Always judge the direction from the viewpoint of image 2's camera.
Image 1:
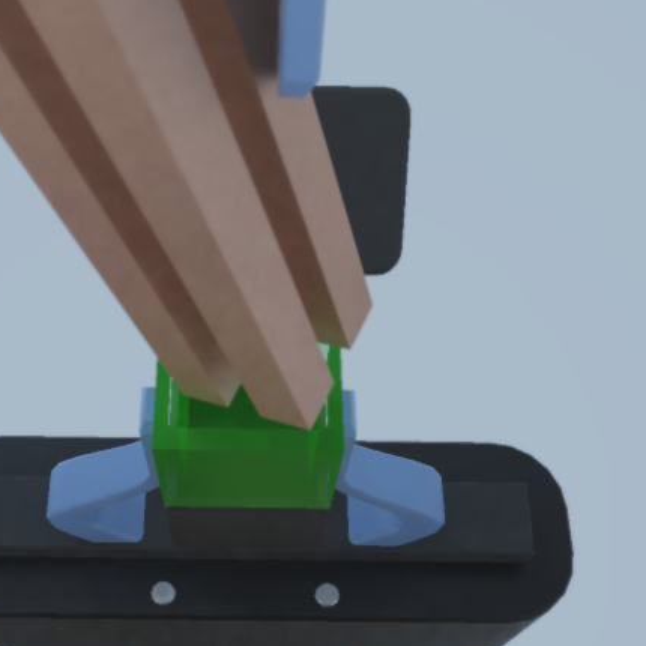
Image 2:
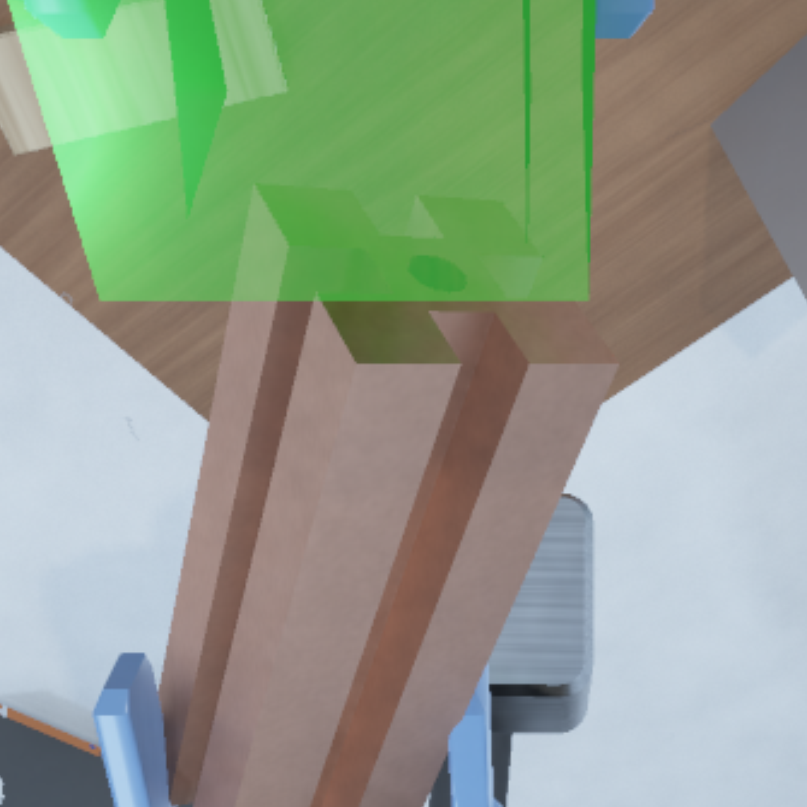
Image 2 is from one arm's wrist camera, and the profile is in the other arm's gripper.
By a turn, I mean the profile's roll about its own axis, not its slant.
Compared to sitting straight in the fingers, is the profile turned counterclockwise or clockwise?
Counterclockwise
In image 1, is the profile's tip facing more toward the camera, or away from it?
Away
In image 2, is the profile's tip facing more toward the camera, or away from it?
Toward
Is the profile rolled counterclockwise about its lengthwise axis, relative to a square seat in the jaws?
Yes
